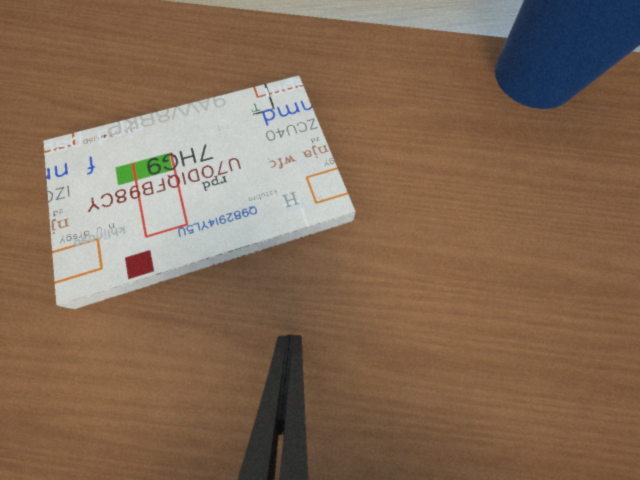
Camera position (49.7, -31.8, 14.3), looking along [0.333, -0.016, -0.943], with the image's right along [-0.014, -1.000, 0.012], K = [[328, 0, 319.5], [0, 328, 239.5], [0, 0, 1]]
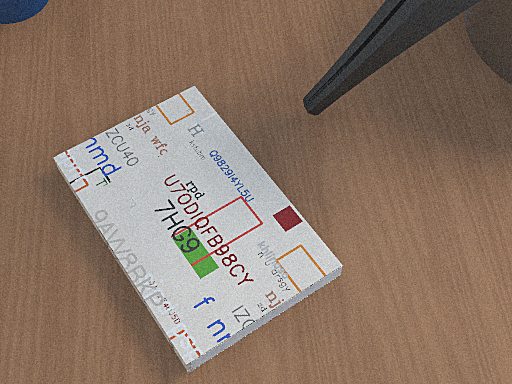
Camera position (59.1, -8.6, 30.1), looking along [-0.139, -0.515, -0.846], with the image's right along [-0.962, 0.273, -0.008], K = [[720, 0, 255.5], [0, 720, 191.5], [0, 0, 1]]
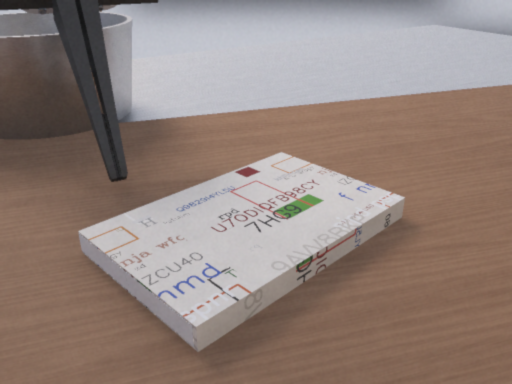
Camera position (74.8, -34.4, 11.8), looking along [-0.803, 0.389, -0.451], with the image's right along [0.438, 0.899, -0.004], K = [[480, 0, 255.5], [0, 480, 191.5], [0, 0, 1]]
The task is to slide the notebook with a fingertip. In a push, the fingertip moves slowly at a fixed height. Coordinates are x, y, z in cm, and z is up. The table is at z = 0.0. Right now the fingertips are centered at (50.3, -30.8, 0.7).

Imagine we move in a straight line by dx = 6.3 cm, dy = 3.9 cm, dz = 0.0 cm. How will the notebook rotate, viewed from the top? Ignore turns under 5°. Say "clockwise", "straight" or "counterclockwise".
straight

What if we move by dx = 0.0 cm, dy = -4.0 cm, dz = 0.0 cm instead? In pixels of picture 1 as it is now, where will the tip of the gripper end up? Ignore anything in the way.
(389, 339)
